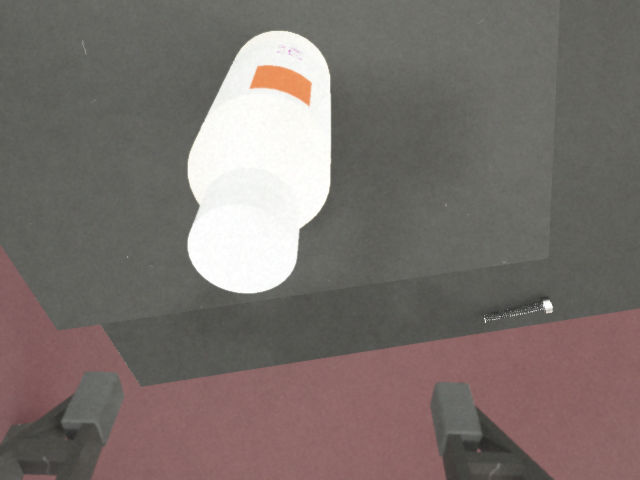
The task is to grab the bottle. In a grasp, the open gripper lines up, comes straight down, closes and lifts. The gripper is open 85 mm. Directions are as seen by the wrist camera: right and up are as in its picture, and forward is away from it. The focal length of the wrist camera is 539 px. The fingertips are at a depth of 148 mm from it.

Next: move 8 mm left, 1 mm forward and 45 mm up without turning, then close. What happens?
It's held firmly, and lifts cleanly.

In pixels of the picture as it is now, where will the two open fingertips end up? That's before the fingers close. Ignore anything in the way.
[95, 222] and [403, 232]

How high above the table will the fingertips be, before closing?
119 mm
